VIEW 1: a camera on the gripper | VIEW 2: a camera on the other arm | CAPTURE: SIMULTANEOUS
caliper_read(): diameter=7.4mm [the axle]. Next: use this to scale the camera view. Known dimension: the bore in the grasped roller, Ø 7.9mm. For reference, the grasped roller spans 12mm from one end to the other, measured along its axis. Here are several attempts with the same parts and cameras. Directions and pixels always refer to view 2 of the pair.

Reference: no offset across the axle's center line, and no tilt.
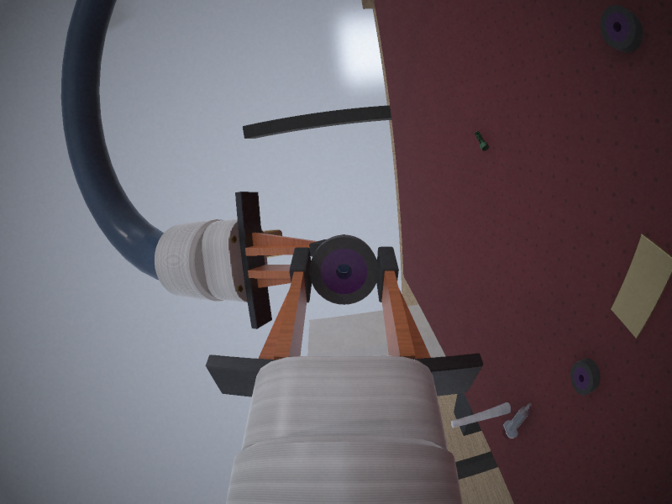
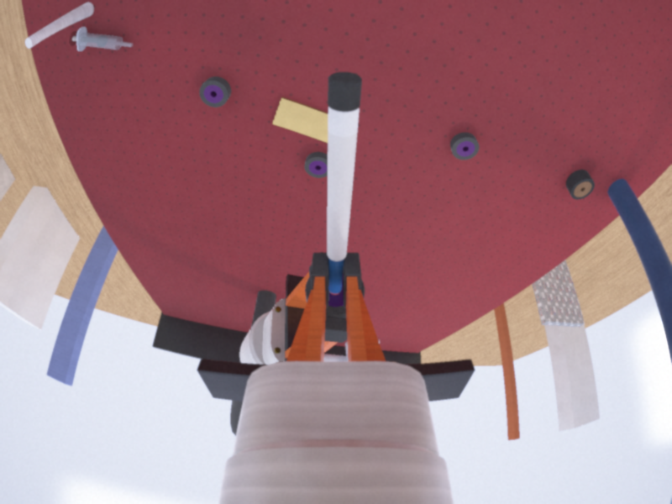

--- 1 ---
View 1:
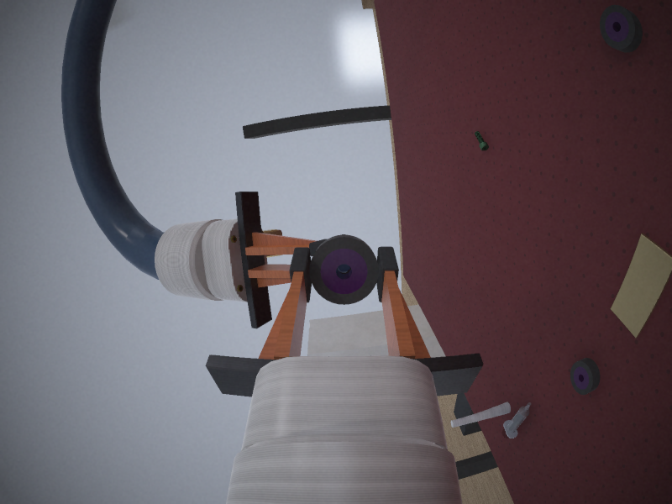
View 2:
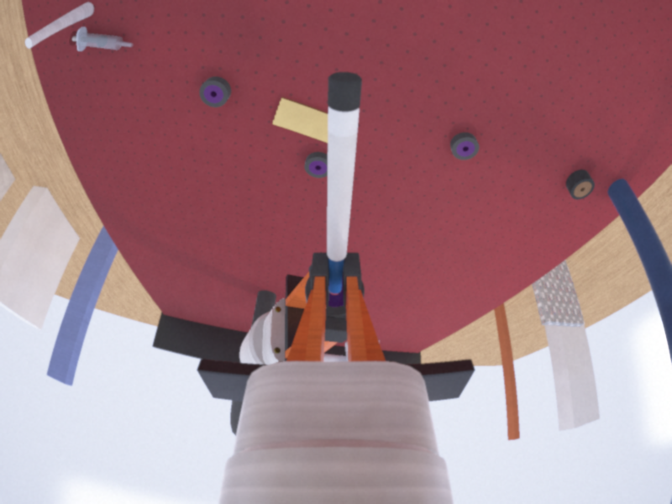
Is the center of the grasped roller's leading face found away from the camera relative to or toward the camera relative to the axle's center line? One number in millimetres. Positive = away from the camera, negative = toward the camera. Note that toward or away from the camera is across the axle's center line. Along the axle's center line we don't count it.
0
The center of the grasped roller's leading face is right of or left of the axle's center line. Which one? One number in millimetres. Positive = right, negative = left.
0
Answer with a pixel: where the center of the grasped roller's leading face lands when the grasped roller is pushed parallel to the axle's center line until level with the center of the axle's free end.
(334,288)

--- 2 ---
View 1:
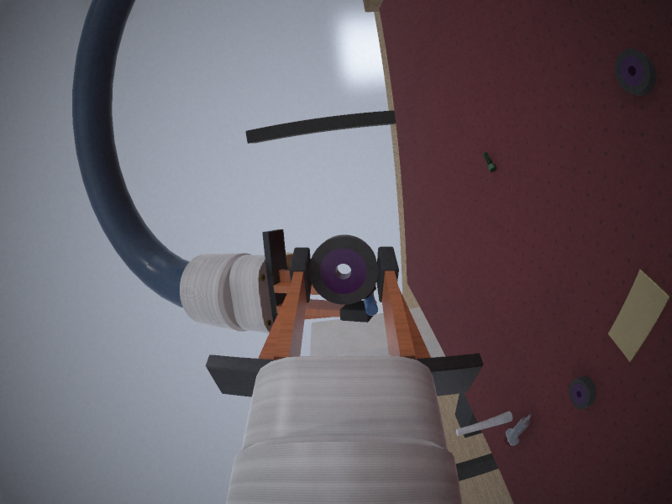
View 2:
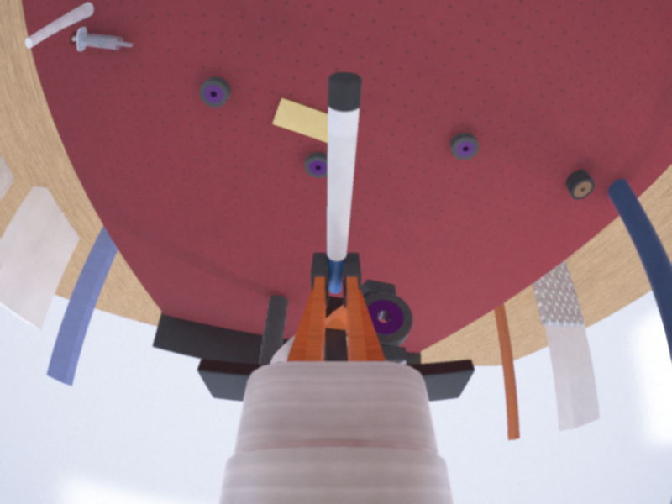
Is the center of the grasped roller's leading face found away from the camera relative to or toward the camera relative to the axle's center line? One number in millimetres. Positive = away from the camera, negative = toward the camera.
-7
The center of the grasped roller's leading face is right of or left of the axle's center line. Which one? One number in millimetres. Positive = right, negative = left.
32
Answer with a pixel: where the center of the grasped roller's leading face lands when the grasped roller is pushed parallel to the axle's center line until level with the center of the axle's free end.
(386,310)

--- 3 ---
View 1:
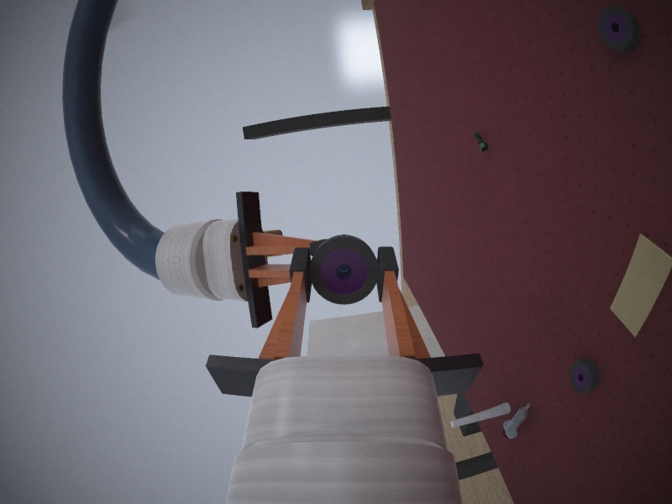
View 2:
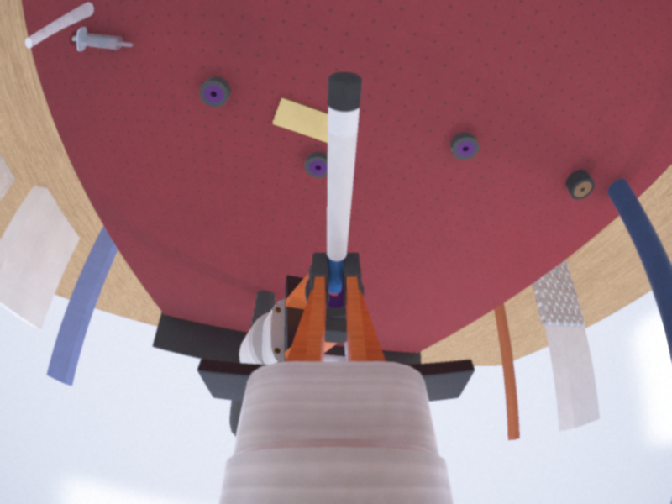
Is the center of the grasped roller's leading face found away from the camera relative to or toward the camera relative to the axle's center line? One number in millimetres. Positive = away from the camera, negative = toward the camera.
0
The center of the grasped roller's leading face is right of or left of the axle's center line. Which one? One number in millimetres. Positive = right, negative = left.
0
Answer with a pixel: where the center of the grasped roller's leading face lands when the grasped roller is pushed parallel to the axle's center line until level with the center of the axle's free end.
(334,288)

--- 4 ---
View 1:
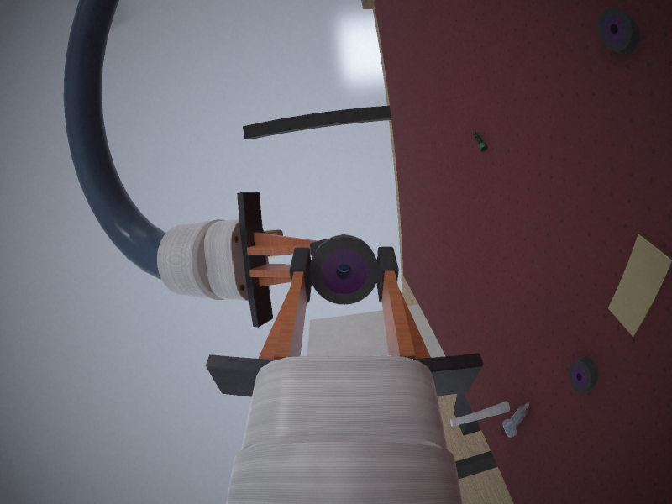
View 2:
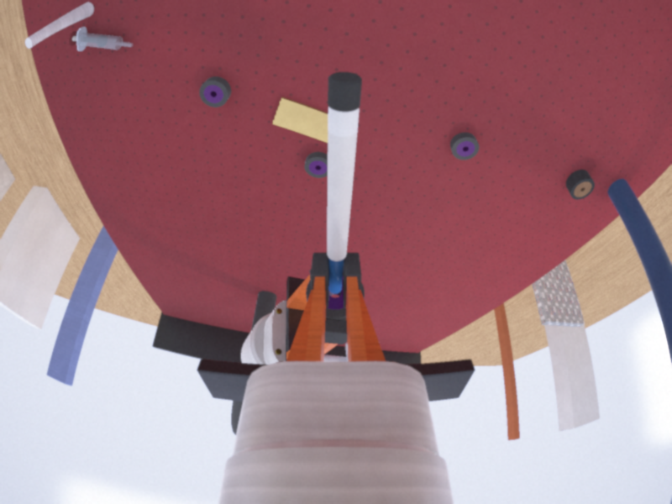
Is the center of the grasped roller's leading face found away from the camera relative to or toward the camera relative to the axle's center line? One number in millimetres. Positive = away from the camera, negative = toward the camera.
0
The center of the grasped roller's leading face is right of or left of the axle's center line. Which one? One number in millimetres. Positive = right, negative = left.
0
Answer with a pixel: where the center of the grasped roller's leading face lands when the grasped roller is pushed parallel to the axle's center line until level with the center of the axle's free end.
(335,288)

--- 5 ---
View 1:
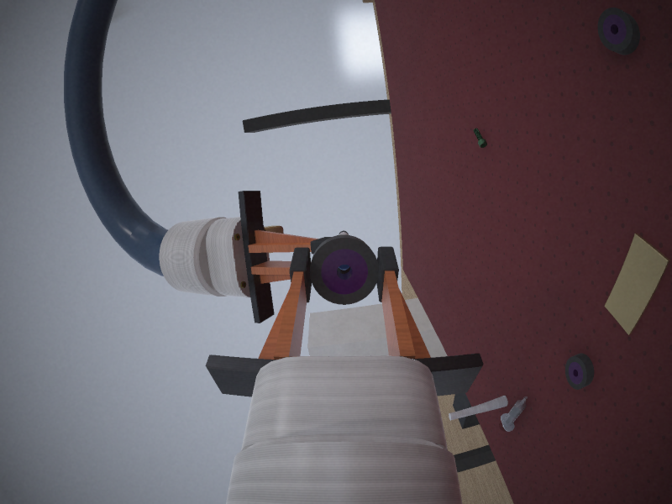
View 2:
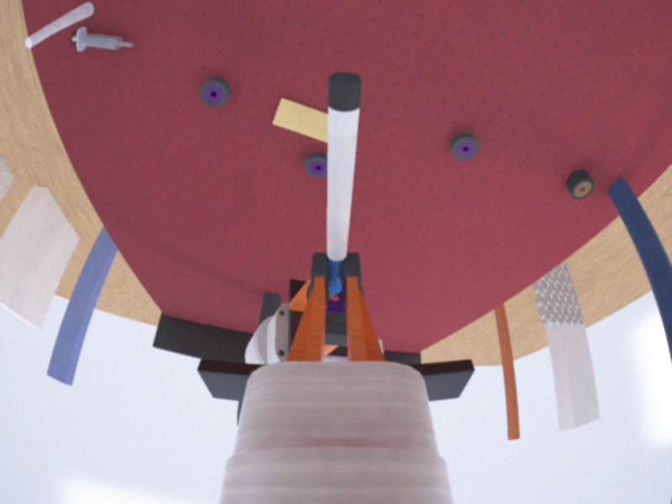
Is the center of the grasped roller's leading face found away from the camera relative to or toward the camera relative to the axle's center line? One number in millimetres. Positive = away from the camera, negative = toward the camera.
0
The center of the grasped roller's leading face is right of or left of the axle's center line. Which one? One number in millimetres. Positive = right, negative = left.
0
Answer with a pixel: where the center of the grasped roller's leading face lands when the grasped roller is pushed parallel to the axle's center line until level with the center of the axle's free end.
(335,288)
